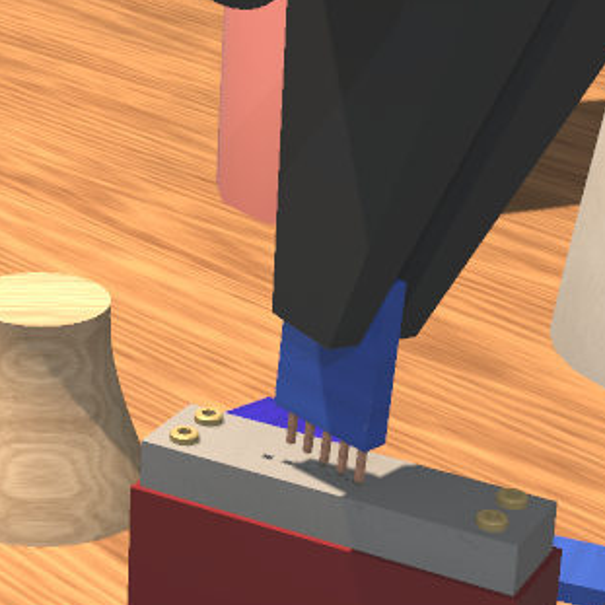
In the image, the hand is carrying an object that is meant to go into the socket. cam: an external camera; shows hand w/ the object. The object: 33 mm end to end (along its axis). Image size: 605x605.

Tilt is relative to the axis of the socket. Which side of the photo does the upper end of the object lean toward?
The right.
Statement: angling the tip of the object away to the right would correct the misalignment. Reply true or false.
true
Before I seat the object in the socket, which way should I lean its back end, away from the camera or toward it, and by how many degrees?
Away from the camera, by 3 degrees.
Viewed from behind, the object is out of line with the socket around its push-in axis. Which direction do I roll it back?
Counterclockwise
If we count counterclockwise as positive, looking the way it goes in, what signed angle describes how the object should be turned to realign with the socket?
18°
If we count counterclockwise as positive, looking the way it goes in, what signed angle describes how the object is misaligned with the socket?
-18°
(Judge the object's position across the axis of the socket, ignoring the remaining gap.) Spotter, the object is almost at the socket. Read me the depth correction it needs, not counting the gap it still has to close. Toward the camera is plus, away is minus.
-3.3 mm
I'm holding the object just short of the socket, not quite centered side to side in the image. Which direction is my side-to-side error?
Rightward.
